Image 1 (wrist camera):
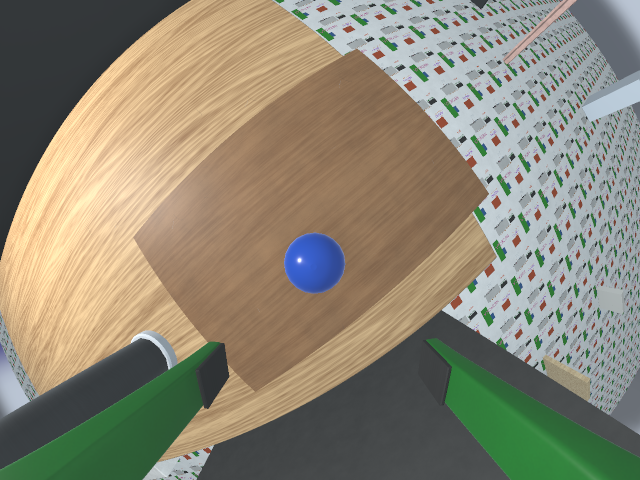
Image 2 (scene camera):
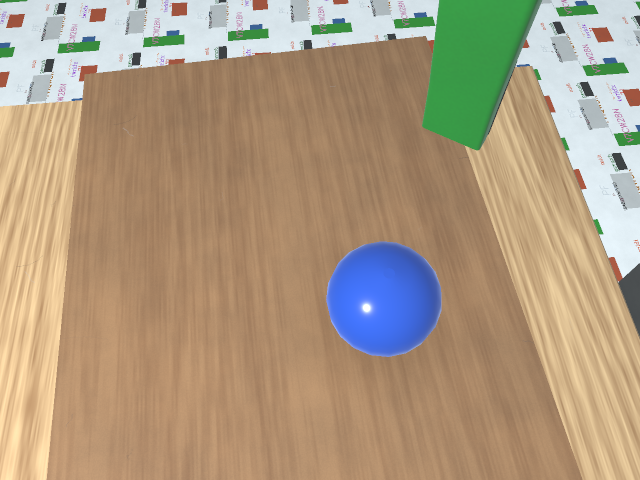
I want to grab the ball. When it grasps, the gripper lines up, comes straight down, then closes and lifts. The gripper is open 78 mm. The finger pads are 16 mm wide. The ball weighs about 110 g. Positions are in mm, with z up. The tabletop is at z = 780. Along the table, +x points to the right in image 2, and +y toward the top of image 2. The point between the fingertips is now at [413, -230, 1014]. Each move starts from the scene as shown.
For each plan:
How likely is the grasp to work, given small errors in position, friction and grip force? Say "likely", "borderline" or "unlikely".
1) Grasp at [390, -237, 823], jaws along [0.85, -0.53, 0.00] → likely
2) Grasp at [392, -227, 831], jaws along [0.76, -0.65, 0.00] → borderline
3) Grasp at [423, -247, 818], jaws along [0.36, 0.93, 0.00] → unlikely
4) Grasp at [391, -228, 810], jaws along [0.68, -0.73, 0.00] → likely
